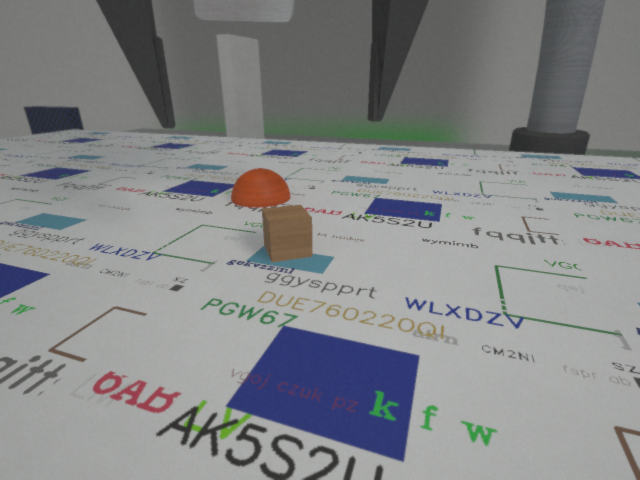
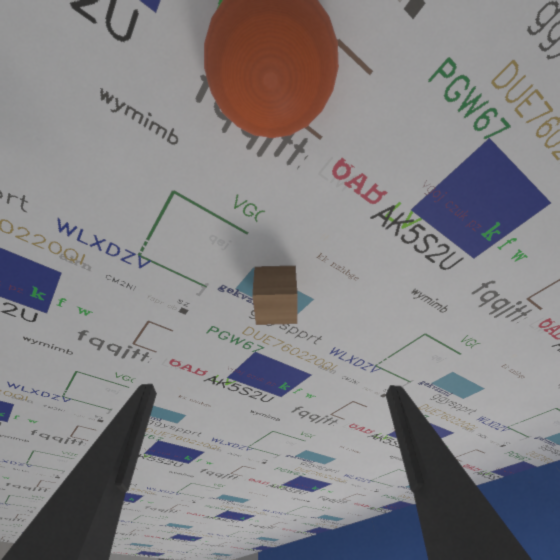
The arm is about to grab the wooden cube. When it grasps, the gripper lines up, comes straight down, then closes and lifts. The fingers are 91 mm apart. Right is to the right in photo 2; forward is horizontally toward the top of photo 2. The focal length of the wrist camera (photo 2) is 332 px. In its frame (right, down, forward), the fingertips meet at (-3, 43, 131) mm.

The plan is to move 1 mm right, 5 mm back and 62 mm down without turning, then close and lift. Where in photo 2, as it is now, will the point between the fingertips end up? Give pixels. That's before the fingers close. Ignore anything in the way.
(274, 288)

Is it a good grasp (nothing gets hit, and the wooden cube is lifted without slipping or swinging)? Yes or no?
Yes
